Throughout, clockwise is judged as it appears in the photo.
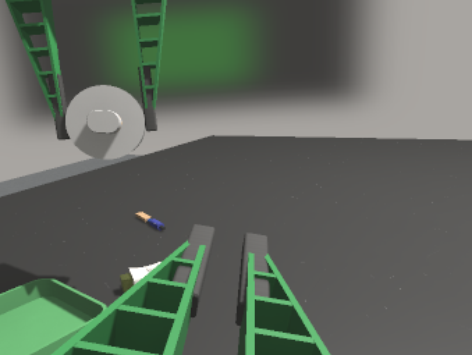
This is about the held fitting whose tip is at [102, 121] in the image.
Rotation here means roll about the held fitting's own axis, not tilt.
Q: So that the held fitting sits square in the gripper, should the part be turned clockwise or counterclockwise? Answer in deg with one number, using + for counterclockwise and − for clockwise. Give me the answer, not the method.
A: 8.3
